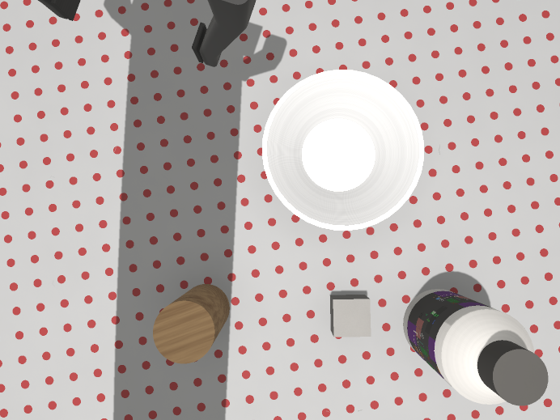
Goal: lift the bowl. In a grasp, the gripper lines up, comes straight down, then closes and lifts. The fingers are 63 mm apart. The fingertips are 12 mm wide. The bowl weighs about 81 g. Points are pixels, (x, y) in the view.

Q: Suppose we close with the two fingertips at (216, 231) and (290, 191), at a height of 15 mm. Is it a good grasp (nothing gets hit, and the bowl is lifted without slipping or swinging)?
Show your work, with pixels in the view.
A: Way in: a finger hits the bowl at (294, 196).
Answer: No.
